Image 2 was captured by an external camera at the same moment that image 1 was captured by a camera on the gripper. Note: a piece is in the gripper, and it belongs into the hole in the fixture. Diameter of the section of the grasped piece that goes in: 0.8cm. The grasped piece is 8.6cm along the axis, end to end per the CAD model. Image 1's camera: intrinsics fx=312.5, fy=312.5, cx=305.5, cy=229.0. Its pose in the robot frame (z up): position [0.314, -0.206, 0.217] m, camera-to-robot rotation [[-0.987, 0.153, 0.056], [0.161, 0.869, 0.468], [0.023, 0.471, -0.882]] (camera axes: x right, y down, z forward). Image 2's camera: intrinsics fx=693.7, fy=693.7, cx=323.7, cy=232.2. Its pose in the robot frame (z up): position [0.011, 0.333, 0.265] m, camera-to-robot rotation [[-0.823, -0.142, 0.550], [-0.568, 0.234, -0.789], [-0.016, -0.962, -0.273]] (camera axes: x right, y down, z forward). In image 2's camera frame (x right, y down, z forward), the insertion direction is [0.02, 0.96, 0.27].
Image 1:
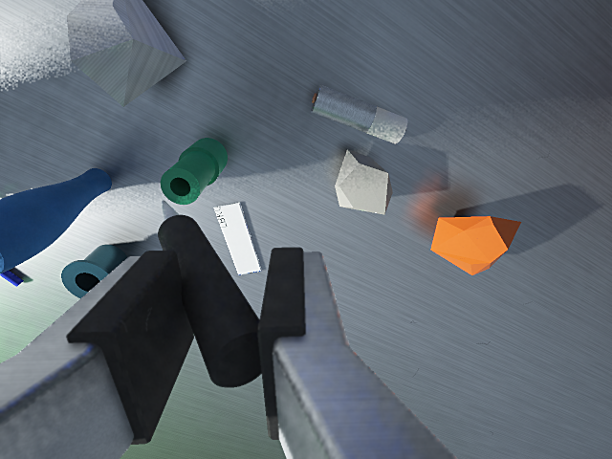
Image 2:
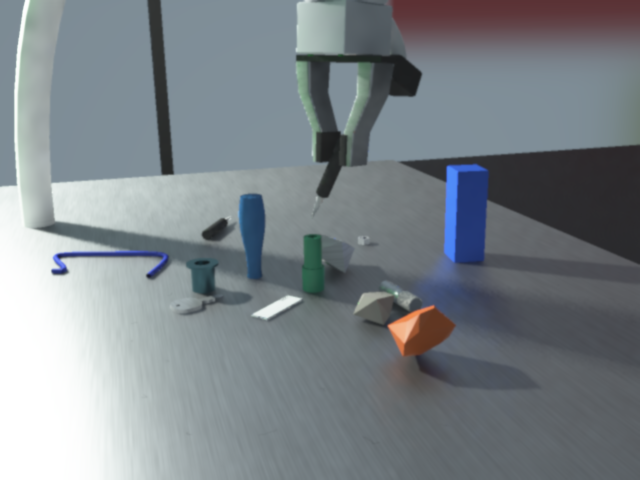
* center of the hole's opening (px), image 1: [180, 187]
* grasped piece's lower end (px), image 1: [163, 202]
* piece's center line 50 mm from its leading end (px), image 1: [195, 265]
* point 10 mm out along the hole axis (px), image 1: [172, 195]
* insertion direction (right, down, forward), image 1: [-0.02, -0.47, 0.88]
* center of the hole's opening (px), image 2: [312, 236]
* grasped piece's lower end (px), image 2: [311, 218]
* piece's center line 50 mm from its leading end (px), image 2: [330, 175]
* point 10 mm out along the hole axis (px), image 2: [312, 226]
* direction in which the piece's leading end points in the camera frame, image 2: [-0.34, 0.75, 0.57]
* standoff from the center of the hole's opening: 17 mm
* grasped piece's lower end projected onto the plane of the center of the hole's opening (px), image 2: [312, 236]
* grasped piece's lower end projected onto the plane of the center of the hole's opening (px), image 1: [178, 186]
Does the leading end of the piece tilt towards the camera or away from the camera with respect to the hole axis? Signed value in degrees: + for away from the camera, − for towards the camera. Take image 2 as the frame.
22
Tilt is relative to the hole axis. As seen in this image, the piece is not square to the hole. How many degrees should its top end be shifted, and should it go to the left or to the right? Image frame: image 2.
20 degrees, to the left
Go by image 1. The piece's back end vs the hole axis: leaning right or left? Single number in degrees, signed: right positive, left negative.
30
